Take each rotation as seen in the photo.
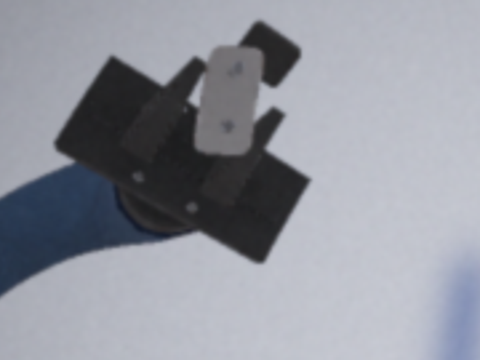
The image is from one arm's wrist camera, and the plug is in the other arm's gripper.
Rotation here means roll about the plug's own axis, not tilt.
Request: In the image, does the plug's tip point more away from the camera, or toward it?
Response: Toward

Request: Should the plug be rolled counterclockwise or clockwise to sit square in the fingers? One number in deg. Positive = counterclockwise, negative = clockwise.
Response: -27
